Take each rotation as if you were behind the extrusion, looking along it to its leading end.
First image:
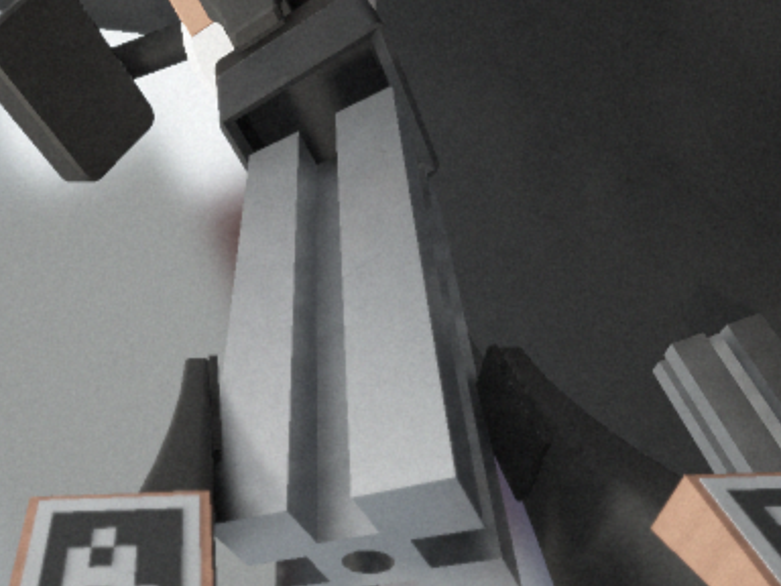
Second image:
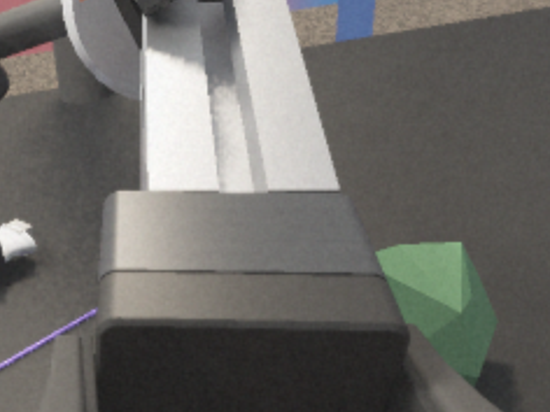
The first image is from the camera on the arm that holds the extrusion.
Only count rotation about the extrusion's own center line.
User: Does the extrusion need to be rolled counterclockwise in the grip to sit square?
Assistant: No

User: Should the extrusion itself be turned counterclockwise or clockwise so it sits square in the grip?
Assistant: Clockwise
